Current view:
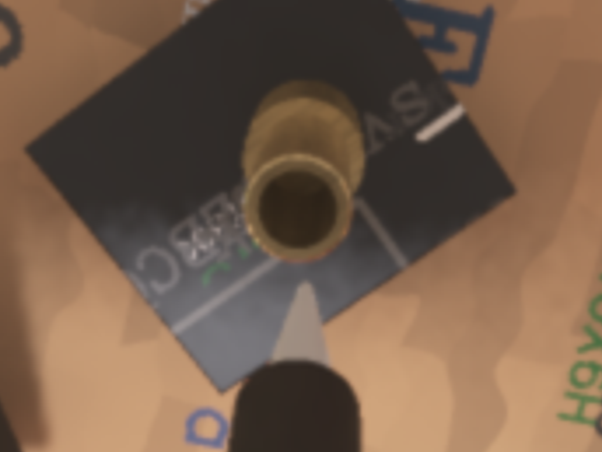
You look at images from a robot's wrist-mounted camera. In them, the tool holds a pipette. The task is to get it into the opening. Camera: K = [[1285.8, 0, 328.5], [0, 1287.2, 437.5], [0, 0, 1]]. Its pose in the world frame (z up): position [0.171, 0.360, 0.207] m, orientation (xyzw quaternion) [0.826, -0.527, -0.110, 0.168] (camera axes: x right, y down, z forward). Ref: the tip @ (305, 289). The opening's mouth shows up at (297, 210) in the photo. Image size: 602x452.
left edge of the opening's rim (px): (257, 209)
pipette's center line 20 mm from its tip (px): (300, 368)
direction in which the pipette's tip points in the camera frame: [0.01, -0.52, 0.85]

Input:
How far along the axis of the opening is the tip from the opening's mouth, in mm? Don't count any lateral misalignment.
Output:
Hard to tell when looking along the axis: about 0 to 9 mm. A side view would help.
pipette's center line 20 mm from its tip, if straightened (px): (301, 343)
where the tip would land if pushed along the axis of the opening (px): (305, 286)

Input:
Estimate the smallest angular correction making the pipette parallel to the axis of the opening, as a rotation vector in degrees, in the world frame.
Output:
[-3, 8, 0]

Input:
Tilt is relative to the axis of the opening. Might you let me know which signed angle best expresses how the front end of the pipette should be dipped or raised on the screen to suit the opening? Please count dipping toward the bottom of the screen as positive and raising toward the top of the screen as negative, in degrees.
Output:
+8°

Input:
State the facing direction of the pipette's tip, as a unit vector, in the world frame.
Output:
[0.13, 0.05, -0.99]

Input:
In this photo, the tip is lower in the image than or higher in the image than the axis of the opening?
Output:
lower

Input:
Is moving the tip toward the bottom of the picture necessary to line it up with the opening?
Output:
no

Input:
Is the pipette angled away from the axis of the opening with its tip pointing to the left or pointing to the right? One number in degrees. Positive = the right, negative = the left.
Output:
1

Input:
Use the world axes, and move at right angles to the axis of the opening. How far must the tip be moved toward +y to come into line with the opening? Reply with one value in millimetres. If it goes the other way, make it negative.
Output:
4.8
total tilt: 8°
